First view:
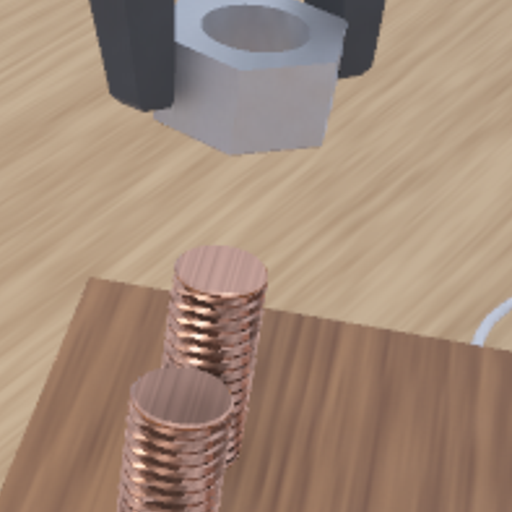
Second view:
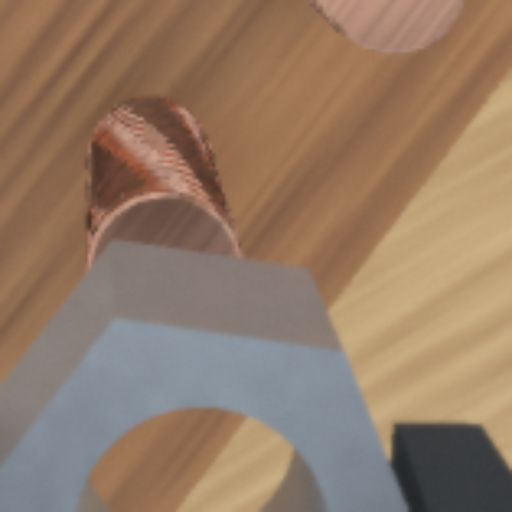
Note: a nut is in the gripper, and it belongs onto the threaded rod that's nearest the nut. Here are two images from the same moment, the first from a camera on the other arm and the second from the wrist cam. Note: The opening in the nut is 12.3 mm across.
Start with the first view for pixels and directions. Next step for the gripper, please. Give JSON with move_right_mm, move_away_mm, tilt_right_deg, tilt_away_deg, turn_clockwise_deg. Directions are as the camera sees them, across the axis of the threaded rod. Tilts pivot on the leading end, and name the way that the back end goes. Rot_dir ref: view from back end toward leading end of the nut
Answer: {"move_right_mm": 0.0, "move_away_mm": 0.0, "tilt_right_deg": 0, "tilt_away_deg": 0, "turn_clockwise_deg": 0}
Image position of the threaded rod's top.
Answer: (221, 268)
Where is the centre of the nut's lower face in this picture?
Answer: (244, 112)
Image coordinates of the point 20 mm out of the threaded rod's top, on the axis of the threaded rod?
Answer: (243, 118)
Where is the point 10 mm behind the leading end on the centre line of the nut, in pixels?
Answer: (255, 29)
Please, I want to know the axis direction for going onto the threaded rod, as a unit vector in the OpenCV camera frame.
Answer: [-0.05, 0.75, 0.65]
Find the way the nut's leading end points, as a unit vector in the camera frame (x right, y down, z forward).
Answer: [-0.05, 0.75, 0.65]
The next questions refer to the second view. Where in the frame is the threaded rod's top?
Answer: (165, 273)
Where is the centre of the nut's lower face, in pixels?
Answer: (185, 424)
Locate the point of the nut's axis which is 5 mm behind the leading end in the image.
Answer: (193, 476)
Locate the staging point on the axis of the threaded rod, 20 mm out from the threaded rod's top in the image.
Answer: (184, 417)
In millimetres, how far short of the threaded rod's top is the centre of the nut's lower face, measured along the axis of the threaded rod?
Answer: 21 mm
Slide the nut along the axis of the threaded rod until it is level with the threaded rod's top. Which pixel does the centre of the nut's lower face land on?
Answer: (165, 273)
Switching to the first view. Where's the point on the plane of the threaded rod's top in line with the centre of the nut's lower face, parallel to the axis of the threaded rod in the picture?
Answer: (221, 268)
